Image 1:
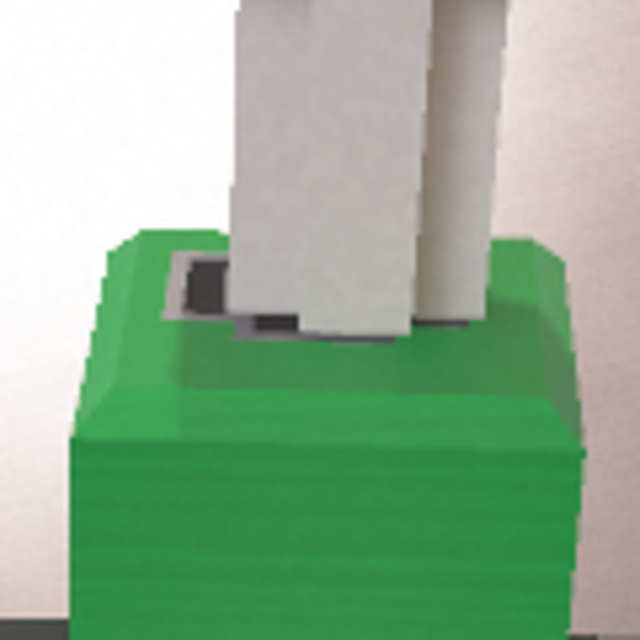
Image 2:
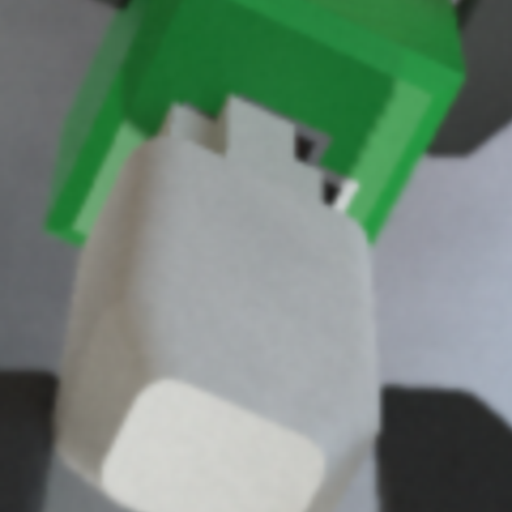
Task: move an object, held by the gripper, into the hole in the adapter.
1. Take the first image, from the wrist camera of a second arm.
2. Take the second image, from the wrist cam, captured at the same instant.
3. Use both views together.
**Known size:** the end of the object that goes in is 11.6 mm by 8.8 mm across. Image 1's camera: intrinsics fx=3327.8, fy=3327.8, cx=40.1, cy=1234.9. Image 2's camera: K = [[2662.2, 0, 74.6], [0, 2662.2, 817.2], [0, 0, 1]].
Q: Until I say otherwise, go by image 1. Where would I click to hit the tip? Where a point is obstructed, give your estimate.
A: (355, 293)
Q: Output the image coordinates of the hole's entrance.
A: (316, 289)
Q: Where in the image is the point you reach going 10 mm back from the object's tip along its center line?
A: (367, 73)
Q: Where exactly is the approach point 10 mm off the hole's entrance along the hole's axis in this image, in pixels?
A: (326, 70)
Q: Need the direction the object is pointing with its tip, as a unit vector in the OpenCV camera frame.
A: [0.00, 0.81, 0.59]
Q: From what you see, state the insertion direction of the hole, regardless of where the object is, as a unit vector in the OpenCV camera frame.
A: [0.01, 0.81, 0.59]
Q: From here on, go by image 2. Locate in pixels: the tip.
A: (227, 176)
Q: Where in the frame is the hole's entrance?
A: (244, 196)
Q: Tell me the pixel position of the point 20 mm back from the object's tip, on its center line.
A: (222, 285)
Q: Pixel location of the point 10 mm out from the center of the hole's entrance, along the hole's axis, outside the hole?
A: (243, 250)
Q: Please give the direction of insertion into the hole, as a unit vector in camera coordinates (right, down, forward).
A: [0.06, -0.56, 0.83]
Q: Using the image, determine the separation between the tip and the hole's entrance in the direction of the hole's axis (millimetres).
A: 0.2 mm
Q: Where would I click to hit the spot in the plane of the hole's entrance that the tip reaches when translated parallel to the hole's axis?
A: (227, 175)
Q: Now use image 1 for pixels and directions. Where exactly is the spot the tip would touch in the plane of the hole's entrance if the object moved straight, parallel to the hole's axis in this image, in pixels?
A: (355, 297)
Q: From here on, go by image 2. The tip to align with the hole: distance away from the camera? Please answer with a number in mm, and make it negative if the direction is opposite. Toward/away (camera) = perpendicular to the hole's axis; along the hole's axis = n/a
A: 1.6
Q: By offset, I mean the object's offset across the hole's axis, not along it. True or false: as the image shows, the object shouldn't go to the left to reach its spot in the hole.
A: True
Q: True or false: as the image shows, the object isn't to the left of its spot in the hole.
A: False
